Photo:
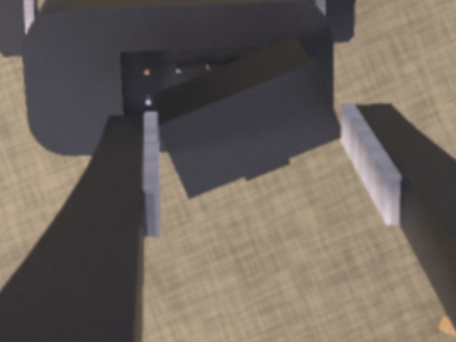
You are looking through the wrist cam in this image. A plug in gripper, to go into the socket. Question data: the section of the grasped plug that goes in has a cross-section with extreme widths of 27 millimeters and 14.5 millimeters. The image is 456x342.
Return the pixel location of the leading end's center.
(238, 98)
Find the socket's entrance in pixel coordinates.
(194, 87)
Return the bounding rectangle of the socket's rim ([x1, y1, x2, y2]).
[120, 45, 267, 128]
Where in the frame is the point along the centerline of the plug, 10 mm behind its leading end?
(247, 121)
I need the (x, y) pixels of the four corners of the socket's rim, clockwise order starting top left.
(120, 52), (266, 45), (267, 122), (124, 128)
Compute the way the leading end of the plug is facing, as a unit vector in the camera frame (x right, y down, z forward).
[-0.12, -0.36, 0.92]
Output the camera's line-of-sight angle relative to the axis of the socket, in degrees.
16
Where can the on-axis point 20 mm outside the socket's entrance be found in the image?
(199, 118)
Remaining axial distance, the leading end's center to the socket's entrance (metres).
0.011 m
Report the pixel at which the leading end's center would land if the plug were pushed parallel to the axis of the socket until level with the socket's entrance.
(233, 82)
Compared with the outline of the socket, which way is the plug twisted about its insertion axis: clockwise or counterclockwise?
It's twisted counterclockwise.
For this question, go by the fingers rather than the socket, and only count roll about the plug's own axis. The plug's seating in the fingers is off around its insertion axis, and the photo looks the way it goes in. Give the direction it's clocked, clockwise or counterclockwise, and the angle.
counterclockwise, 20°
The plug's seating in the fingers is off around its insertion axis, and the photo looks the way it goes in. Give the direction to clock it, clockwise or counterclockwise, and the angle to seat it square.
clockwise, 20°
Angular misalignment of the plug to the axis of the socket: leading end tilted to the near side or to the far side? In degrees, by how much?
8 deg to the near side
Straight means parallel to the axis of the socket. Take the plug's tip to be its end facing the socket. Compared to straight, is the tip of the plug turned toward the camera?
Yes
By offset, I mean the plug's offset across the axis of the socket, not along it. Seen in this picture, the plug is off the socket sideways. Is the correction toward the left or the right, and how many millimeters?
Toward the left, 7 mm
